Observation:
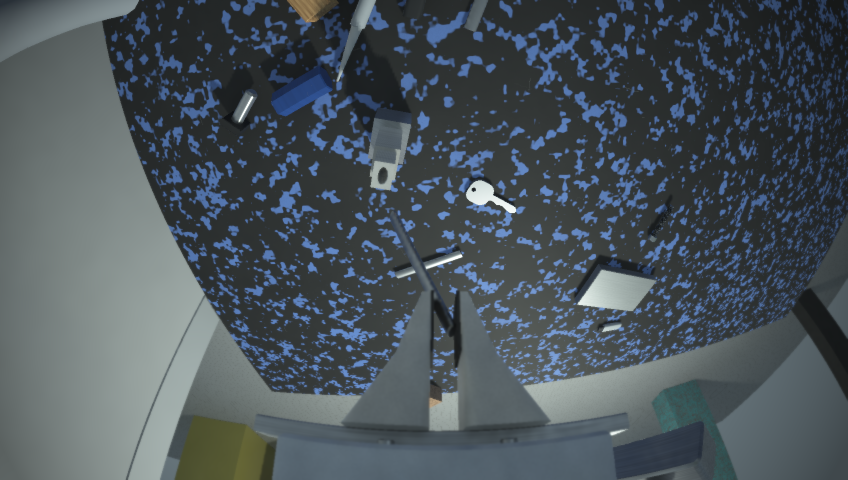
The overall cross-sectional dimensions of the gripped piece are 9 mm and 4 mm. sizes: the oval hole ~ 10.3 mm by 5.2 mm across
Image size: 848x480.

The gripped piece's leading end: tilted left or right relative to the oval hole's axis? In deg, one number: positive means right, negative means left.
-21

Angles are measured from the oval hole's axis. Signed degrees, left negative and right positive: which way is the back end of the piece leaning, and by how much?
+21°

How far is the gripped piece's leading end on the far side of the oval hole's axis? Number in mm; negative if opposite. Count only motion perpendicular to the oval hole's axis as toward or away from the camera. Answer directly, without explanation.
+7.3

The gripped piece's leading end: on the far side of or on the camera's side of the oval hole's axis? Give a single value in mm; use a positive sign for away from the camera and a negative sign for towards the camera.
+7.3

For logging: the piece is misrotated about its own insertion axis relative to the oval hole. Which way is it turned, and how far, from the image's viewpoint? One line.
counterclockwise 13 degrees

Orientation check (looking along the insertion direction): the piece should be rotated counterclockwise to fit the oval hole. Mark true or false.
False

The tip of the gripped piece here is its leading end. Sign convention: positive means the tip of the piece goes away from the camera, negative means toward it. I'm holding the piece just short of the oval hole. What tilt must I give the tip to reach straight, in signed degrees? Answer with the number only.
4

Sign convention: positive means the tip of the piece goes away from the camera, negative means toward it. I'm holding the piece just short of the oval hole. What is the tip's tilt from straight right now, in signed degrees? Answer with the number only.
-4

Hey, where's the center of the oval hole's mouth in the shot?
x=382, y=175

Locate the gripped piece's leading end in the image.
x=393, y=216

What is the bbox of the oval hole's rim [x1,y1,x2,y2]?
[377, 167, 387, 184]

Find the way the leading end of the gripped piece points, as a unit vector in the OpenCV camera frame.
[-0.37, -0.66, 0.66]

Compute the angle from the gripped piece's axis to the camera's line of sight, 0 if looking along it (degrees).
43

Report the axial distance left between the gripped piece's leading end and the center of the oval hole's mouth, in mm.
27.5

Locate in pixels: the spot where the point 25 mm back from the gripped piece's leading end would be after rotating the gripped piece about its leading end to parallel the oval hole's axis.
x=390, y=249

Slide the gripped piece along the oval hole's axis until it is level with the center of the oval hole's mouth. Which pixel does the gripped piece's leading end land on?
x=396, y=189

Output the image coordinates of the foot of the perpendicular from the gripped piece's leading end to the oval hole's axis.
x=377, y=201
